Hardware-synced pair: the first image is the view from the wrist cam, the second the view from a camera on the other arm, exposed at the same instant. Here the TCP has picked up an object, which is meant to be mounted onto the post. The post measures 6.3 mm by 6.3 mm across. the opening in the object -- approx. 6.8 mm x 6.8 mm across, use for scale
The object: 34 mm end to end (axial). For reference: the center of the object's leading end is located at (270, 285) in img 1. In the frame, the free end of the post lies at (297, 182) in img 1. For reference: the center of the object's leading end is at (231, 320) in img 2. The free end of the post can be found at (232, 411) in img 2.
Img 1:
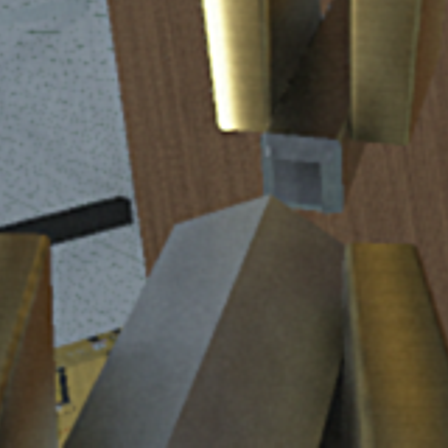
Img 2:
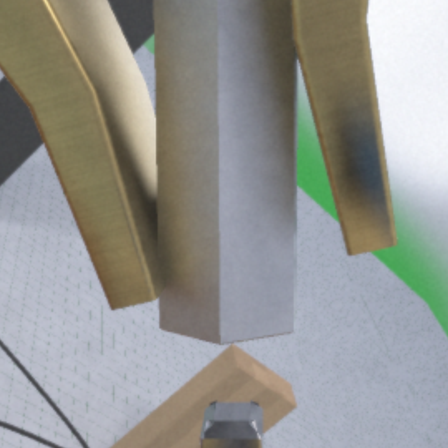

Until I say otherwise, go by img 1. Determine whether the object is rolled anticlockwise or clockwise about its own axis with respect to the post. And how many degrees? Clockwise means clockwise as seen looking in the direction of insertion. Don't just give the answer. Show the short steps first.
Across its leading end, its midline runs from (177, 267) to (367, 304)
Matched to the post, that would run from (178, 273) to (367, 298)
So it's rolled about 4° clockwise
So: 4° clockwise
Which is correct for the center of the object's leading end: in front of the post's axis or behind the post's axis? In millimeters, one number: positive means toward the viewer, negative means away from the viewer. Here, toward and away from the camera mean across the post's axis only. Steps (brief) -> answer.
Img 1: leading end at (270, 285), post at (297, 182)
Img 2: leading end at (231, 320), post at (232, 411)
Let g be the gap along the axis, d the offset away from img 1's camera, and s the offset to the right in img 1
s ≈ 1.1 mm
In img 1 it looks 7.1 mm out along the axis: 0.58 g + 0.81 d - 0.01 s = 7.1
In img 2 it looks 9.2 mm out along the axis: 0.88 g + 0.43 d + 0.21 s = 9.2
Solving: g = 9.1 mm, d = 2.3 mm
So: -2.3
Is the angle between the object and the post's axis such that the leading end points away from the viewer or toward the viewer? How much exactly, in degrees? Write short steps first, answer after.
If it were straight, the object would be seen about 40° from end-on
It's seen about 43° from end-on
Its tail end leans 43 - 40 = 3° away from the viewer, so its leading end points toward the viewer
So: 3° toward
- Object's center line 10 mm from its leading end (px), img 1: (229, 396)
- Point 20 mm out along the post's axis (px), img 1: (219, 363)
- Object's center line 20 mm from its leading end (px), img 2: (229, 132)
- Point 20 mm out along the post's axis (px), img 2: (230, 226)
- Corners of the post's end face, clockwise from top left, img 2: (210, 399), (257, 399), (256, 424), (205, 424)
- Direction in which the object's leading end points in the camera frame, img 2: [0.00, 0.99, 0.11]
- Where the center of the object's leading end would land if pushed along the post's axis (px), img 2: (231, 400)
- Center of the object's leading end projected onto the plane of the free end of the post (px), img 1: (301, 210)
